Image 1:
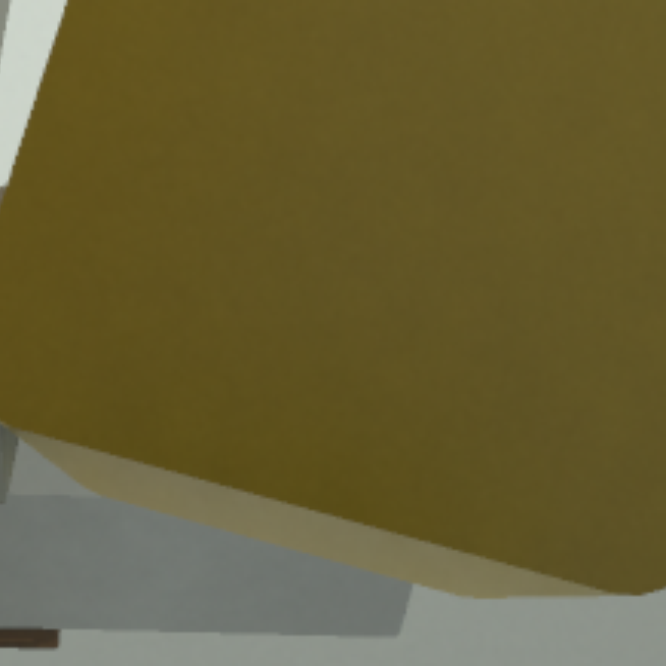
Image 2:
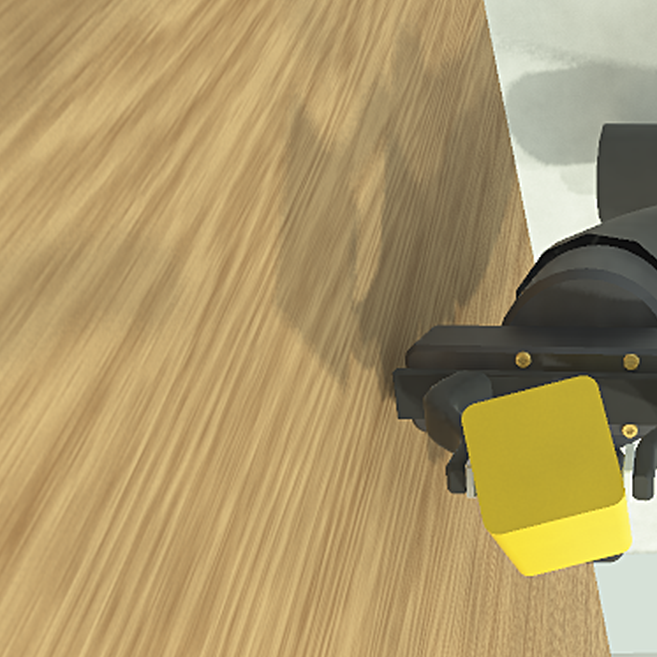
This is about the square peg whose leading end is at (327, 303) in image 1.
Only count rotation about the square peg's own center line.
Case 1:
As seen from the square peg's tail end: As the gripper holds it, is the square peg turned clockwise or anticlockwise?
Clockwise
